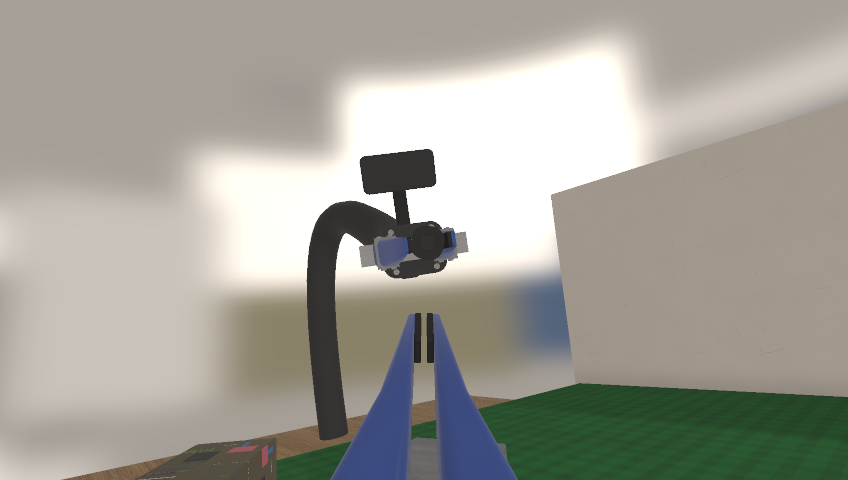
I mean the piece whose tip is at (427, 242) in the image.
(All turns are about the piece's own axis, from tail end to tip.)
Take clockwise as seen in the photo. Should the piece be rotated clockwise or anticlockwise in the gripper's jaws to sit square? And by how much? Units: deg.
anticlockwise, 19°
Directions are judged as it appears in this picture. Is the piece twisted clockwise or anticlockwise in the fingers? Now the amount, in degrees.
clockwise, 19°
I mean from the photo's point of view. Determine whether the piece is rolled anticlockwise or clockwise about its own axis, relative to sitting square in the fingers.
clockwise
